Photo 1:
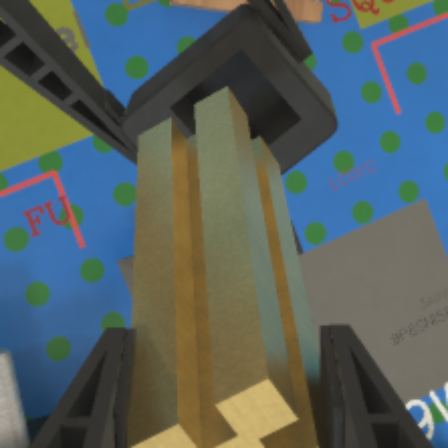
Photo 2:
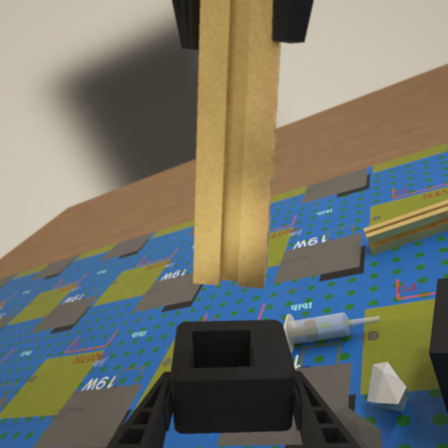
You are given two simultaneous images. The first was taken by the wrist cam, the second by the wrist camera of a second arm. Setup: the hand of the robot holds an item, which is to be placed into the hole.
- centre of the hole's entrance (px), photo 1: (235,113)
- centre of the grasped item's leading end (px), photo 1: (209,150)
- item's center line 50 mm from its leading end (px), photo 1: (223,302)
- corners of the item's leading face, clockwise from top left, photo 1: (138,135), (227,86), (278,164), (191,210)
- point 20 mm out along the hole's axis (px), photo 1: (234,140)
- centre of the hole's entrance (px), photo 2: (222,347)
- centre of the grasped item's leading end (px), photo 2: (232,276)
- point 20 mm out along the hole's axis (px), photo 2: (221,295)
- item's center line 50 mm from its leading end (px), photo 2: (240,103)
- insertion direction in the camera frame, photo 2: [0.01, 0.92, 0.40]
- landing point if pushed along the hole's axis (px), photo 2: (232,353)
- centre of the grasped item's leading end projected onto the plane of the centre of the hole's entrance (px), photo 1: (214,111)

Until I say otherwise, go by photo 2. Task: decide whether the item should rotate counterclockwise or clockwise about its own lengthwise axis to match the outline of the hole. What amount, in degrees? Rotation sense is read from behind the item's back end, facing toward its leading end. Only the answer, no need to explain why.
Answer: counterclockwise, 10 degrees

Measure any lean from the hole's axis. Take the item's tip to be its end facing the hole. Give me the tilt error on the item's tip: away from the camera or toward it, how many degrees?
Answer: Toward the camera, 11°

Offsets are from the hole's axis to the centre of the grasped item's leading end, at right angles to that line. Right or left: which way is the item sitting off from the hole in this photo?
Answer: right

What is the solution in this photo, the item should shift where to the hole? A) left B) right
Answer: A

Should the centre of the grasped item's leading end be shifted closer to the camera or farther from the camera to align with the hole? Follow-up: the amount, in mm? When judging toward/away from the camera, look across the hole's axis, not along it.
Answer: farther, 3.3 mm

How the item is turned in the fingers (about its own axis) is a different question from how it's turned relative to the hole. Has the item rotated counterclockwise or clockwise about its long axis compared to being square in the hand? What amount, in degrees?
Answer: counterclockwise, 30 degrees

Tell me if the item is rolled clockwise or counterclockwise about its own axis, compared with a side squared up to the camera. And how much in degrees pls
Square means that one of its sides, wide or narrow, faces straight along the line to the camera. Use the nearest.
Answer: clockwise, 6 degrees

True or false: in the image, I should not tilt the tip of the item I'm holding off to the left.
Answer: True

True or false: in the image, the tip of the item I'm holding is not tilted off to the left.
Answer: False

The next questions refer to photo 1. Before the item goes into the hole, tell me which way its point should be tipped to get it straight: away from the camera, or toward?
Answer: Away

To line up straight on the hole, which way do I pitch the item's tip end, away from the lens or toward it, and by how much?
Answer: Away from the lens, 10°
